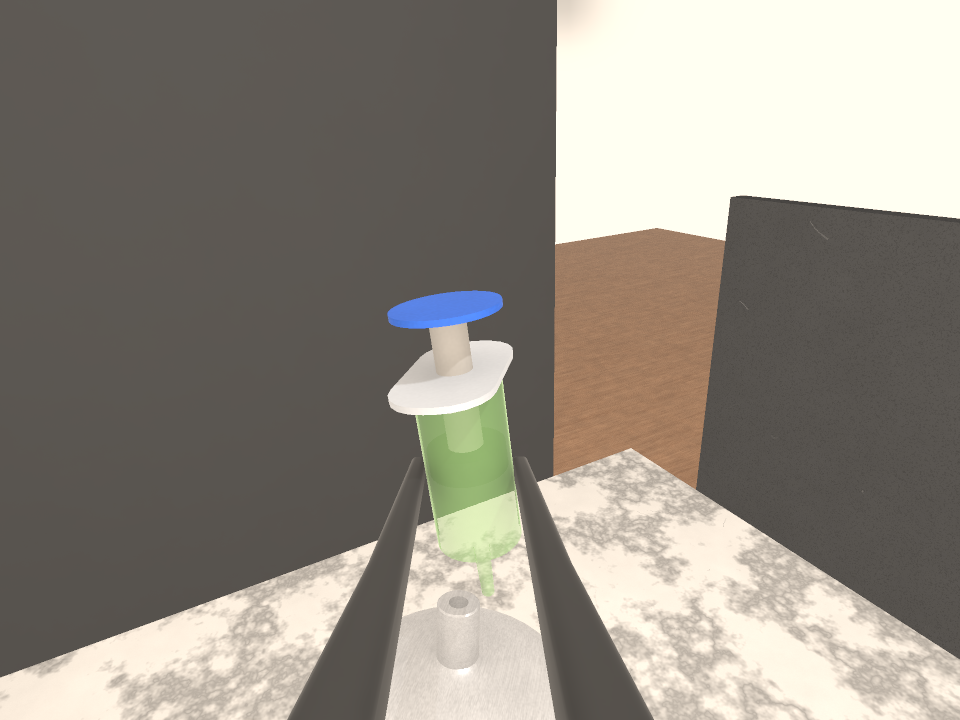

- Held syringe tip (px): [488, 592]
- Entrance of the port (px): [458, 602]
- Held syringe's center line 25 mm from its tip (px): [475, 508]
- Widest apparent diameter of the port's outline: 19 px
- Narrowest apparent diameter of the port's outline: 12 px
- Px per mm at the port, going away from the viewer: 2.5
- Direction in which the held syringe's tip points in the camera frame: [0.13, 0.94, 0.32]
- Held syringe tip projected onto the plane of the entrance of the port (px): [488, 597]
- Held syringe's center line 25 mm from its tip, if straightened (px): [491, 502]
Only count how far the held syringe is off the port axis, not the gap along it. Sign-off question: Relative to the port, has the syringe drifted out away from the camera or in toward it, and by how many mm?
Out away from the camera, 2.2 mm
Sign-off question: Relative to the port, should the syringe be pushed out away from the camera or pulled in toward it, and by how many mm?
In toward the camera, 2.2 mm
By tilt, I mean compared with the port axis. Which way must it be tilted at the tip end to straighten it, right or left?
left
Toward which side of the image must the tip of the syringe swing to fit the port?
Left
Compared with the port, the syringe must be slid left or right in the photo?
Left
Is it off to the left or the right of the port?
right
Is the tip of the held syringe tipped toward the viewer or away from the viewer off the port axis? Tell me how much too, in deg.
5° away
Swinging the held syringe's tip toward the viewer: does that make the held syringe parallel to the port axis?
Yes
